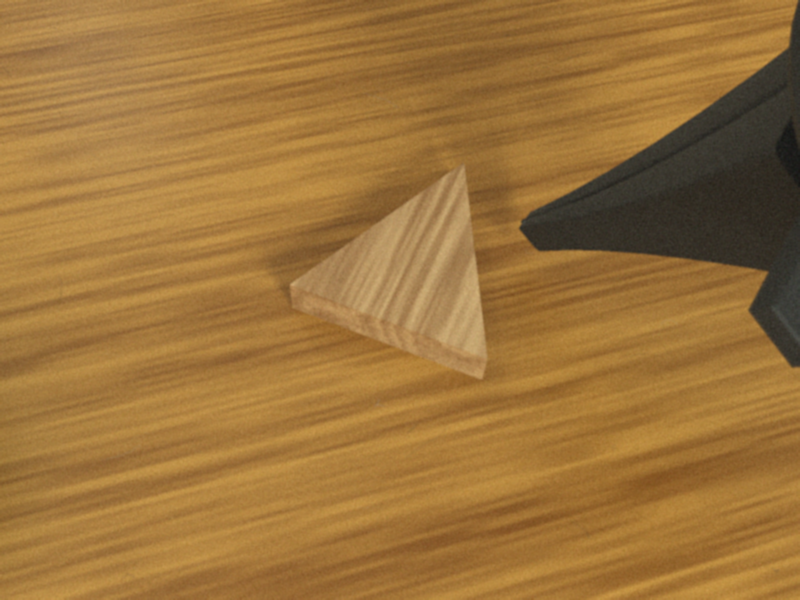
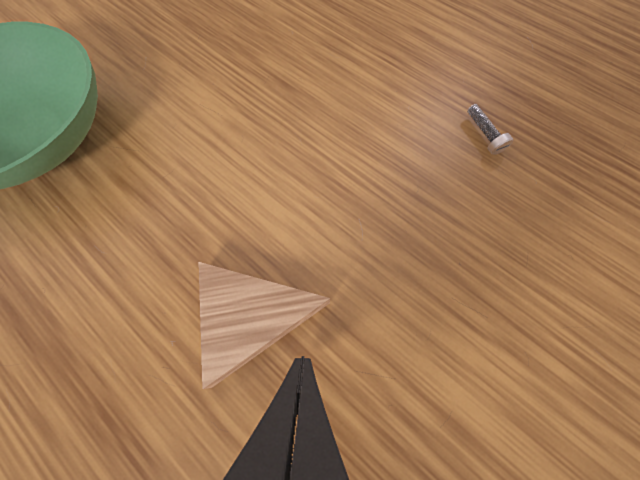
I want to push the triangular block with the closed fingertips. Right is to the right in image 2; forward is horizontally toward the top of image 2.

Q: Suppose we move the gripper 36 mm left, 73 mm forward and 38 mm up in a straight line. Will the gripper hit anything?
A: No
